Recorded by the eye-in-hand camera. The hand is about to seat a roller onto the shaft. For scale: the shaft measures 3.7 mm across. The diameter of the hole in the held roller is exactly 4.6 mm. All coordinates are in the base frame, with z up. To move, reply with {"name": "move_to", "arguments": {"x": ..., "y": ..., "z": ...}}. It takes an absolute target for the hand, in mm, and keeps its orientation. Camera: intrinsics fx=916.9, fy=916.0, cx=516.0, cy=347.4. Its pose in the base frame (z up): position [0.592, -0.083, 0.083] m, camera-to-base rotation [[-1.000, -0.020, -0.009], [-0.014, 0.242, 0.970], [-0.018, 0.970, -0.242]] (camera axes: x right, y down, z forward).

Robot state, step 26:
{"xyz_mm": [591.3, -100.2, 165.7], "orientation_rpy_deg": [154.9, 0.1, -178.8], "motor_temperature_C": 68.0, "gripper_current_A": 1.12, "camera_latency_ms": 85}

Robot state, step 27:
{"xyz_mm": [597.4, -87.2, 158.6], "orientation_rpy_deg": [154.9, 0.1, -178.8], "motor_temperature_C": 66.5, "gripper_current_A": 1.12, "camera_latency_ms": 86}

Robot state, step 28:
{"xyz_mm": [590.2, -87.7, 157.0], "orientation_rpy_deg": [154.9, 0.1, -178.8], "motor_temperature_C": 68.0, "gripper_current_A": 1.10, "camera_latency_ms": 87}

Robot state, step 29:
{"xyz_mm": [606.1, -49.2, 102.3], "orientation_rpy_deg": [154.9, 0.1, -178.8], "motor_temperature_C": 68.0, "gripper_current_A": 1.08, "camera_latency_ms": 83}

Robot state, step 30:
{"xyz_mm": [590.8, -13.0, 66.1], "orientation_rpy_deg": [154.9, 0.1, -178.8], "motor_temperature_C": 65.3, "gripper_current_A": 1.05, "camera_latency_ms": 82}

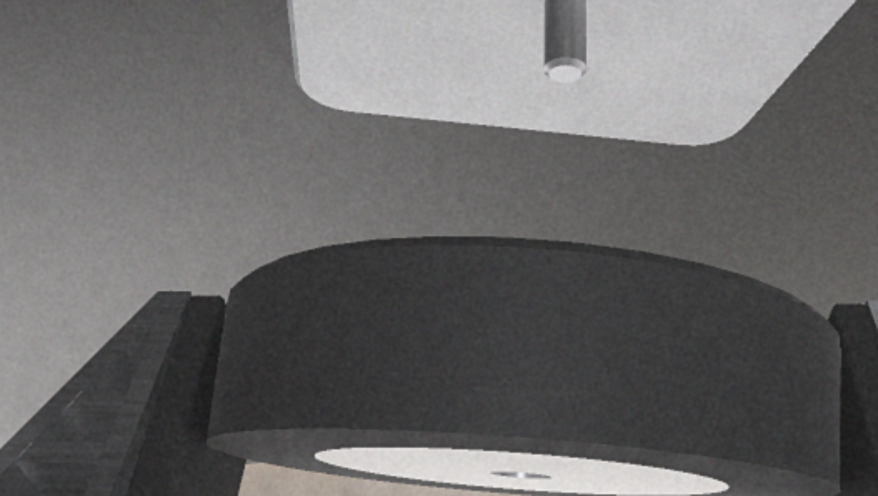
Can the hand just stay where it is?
{"name": "move_to", "arguments": {"x": 590.8, "y": -13.0, "z": 66.1}}
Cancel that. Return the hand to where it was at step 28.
{"name": "move_to", "arguments": {"x": 590.2, "y": -87.7, "z": 157.0}}
